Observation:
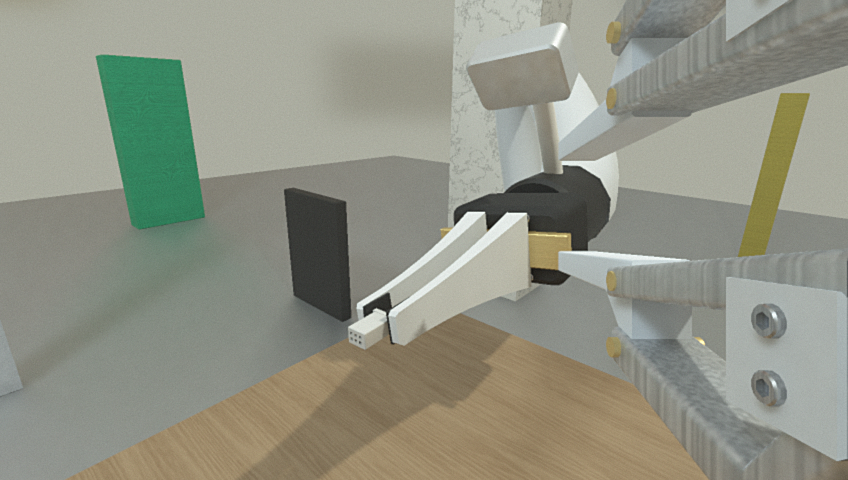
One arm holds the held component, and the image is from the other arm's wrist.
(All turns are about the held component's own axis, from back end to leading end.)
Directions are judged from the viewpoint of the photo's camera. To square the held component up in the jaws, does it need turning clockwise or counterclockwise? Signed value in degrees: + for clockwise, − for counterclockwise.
-9

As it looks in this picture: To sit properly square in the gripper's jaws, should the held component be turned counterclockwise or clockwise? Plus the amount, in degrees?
9° counterclockwise
